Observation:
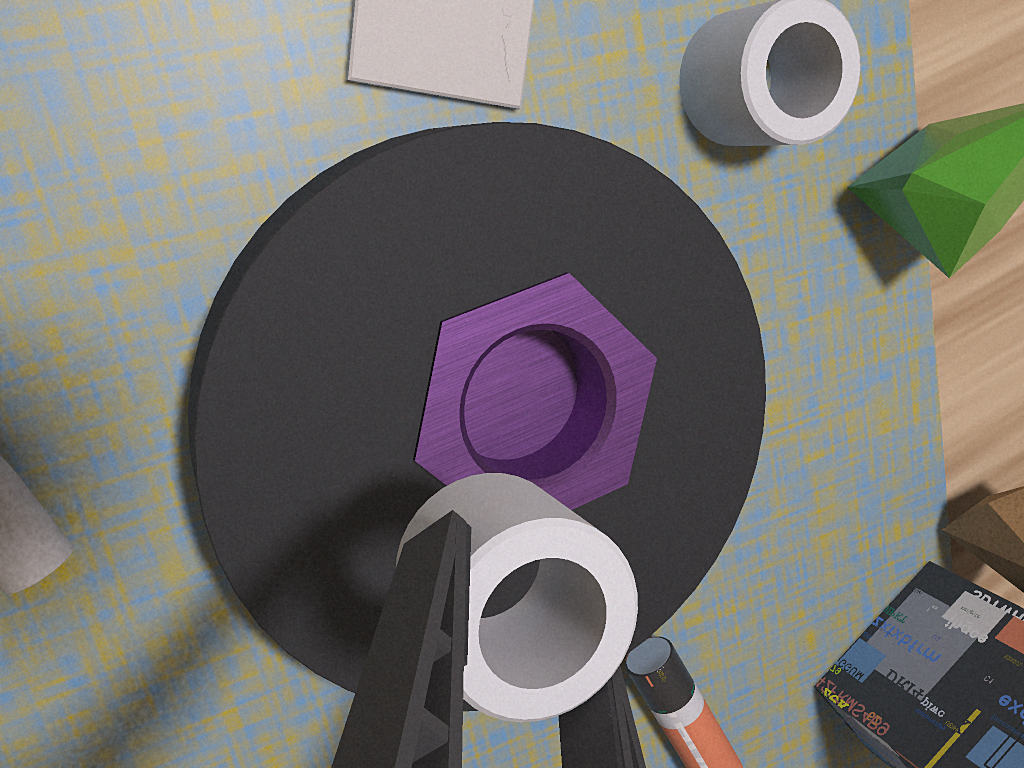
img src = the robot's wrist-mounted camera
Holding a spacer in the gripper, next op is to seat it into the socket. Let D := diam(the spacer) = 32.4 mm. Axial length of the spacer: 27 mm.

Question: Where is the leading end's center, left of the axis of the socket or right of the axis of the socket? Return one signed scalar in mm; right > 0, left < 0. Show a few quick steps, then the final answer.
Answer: Leading end at [485, 562], socket at [540, 407]
Gap along the axis ≈ 44.9 mm
Pushed straight in, it lands at [416, 484]
Its miss has a component of 124.6 px left
Scale that way ≈ 4.3 px/mm
Offset = 124.6 / 4.3 = 29.0 mm
Answer: -29.0
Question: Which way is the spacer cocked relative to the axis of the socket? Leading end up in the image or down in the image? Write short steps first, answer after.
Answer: Leading end at [485, 562]
20 mm back along its center line: [526, 605]
If it were straight, that would be at [528, 610]
The difference has a component of 5.1 px up in the image
At about 5.88 px/mm, that's 5.1 / 5.88 = 0.9 mm
Its rear end leans asin(0.9 / 20) = 3° that way, so its leading end points down in the image
Answer: down
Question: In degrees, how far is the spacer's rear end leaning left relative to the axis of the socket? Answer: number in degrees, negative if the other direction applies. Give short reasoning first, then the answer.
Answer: Leading end at [485, 562]
20 mm back along its center line: [526, 605]
If it were straight, that would be at [528, 610]
The difference has a component of 1.5 px left
At about 6.0 px/mm, that's 1.5 / 6.0 = 0.2 mm
Its rear end leans asin(0.2 / 20) = 1° that way, so its leading end points right
Answer: 1
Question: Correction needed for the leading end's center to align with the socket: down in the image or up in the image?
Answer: up
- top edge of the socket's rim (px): [540, 331]
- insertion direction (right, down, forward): [-0.35, -0.21, 0.91]
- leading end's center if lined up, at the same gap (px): [634, 465]
